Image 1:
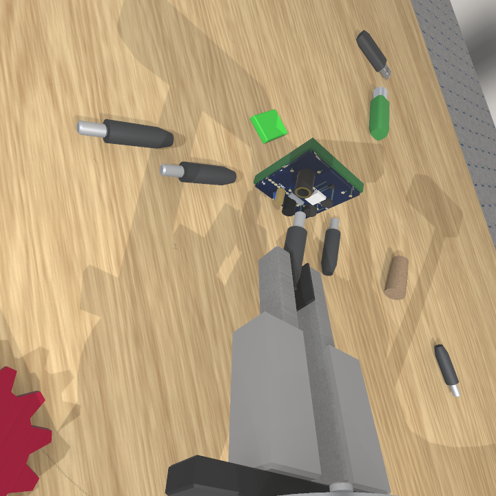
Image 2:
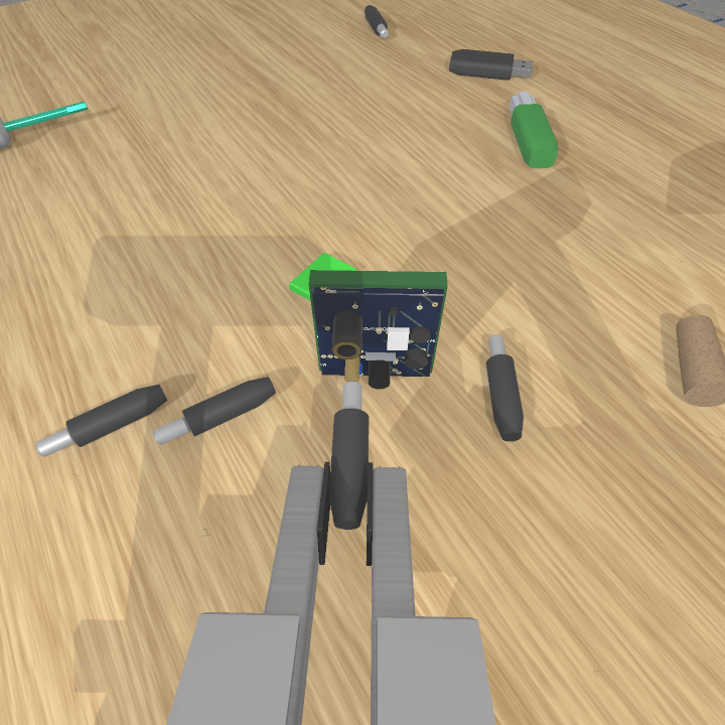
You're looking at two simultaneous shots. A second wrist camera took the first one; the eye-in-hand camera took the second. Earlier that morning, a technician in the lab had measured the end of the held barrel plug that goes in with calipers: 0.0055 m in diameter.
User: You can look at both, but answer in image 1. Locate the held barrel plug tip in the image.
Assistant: [300, 213]
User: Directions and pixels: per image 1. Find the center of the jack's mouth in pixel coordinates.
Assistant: [303, 192]
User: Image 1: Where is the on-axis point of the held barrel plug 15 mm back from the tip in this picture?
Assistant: [296, 238]
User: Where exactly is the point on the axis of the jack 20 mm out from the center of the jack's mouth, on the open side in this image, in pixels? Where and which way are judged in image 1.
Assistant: [296, 225]
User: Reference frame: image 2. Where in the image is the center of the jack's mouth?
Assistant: [346, 350]
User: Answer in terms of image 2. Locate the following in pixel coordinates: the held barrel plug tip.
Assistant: [352, 384]
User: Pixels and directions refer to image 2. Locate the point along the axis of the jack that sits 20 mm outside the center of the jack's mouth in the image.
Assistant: [343, 408]
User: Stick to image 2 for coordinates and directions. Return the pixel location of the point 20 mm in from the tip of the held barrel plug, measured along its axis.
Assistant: [350, 446]
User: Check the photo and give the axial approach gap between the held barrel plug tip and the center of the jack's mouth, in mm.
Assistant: 11
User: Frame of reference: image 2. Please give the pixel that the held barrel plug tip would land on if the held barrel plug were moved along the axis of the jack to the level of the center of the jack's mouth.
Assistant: [354, 353]
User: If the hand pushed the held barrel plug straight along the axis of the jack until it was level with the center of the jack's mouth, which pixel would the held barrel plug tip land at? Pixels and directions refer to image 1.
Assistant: [304, 195]
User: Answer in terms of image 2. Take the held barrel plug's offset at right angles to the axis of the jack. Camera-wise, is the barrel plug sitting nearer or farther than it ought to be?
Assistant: farther
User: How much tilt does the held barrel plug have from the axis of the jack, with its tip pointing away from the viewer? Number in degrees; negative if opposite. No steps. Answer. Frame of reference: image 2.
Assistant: 0.8
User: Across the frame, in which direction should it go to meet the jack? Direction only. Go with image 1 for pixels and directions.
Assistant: left
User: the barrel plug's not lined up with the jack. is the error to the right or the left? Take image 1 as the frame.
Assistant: to the right
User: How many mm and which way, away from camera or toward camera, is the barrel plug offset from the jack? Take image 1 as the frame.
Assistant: 2 mm away from the camera.
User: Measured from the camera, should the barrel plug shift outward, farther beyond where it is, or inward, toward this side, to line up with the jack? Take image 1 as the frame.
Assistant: Inward
